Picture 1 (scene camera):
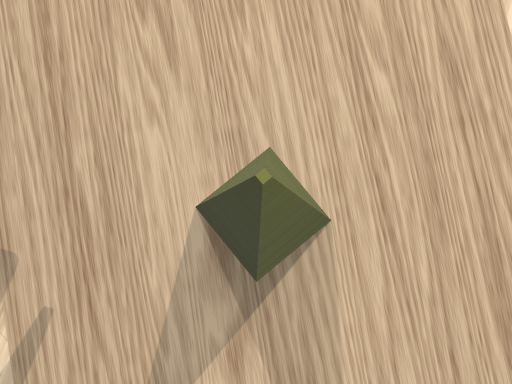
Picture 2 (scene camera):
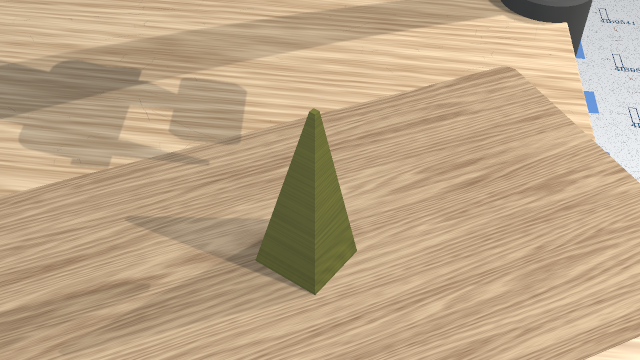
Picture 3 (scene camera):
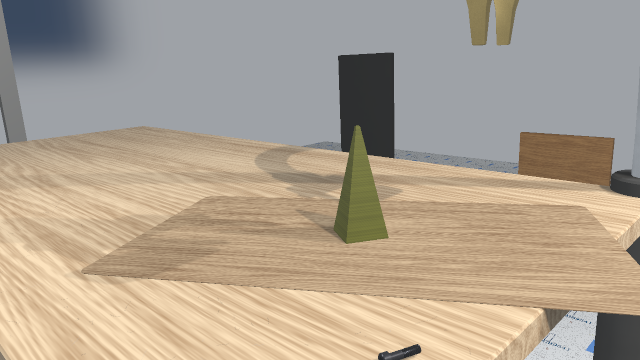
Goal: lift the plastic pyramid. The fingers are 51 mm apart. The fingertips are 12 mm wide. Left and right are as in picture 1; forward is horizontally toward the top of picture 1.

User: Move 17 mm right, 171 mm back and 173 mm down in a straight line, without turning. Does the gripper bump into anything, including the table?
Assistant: Yes.
